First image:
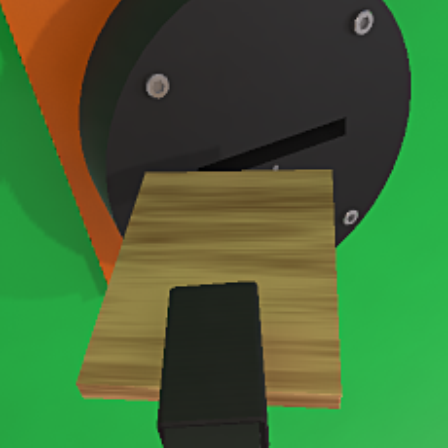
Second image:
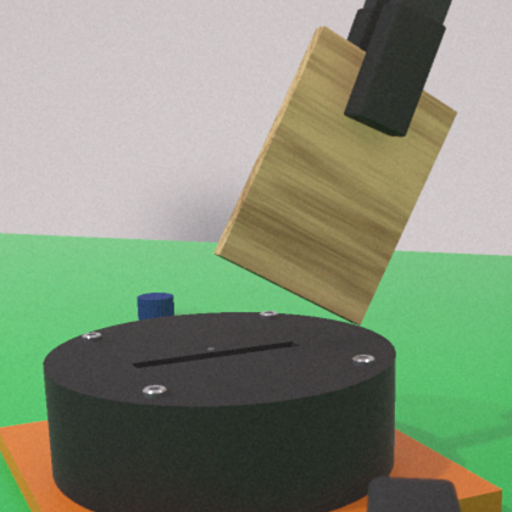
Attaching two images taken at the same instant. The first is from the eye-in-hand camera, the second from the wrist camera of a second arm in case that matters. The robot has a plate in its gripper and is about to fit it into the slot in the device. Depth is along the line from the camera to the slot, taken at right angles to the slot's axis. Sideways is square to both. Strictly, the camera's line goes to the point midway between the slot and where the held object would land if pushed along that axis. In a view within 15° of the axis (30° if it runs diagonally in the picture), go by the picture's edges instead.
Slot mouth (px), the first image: [274, 151]
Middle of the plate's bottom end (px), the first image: [237, 178]
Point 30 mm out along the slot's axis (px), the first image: [322, 194]
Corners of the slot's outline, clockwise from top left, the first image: [197, 168], [346, 117], [345, 134], [200, 185]
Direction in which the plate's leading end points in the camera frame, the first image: [0.11, -0.78, 0.62]
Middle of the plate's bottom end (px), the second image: [288, 290]
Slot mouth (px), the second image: [217, 354]
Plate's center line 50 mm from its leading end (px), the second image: [357, 140]
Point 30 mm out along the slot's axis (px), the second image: [213, 257]
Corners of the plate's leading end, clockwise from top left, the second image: [213, 253], [219, 255], [360, 325], [352, 323]
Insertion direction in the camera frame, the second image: [0.03, 0.96, 0.27]
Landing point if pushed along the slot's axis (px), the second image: [289, 350]
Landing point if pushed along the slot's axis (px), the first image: [211, 151]
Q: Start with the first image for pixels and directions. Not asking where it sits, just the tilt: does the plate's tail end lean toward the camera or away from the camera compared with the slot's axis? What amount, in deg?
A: Toward, 16.0°
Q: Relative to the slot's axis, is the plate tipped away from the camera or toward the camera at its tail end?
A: Toward
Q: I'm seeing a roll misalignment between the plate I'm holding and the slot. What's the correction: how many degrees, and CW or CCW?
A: 1.7° CCW
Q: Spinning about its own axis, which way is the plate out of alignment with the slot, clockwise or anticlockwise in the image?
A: It's out clockwise.
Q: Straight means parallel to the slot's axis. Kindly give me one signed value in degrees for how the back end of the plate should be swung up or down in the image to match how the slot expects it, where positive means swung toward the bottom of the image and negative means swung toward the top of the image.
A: -25.9°
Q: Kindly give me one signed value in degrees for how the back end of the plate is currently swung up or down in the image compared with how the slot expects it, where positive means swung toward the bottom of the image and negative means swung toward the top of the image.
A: +25.9°
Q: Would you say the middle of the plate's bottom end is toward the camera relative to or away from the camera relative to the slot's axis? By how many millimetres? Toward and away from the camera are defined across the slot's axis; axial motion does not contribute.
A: Toward, 18.0 mm
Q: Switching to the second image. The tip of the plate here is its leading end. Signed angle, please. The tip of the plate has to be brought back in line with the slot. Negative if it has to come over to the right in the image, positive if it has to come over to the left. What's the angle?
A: -26.1°
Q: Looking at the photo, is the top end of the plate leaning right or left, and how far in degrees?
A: Right, 26.1°
